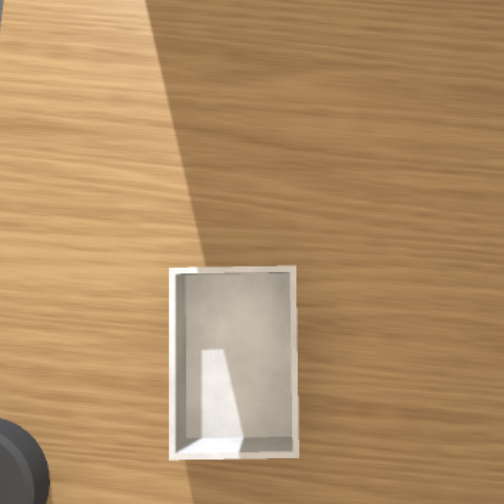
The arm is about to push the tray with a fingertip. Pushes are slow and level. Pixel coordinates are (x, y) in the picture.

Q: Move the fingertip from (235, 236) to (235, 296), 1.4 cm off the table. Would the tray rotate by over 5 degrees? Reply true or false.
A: false

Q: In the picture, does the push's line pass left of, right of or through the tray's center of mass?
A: Through it

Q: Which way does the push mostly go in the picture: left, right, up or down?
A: down
